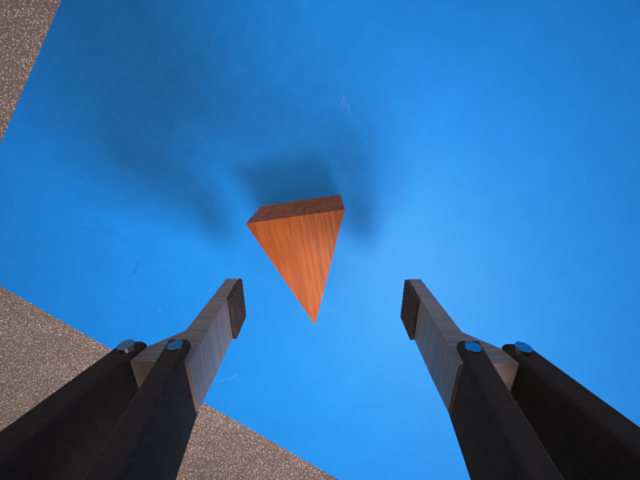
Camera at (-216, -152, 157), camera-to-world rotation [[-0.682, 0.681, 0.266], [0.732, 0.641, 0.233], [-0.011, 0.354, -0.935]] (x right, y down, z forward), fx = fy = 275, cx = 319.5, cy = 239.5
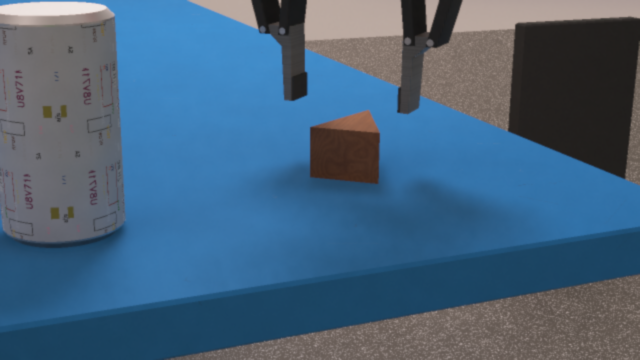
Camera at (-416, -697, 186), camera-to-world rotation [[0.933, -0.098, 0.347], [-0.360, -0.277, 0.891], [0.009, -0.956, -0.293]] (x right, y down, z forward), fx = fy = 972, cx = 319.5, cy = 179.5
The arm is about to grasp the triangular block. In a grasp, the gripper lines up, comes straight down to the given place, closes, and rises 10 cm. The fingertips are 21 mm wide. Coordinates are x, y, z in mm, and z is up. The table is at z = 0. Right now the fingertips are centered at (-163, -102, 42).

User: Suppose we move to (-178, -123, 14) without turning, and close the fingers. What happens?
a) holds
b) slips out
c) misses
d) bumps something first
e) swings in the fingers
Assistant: a
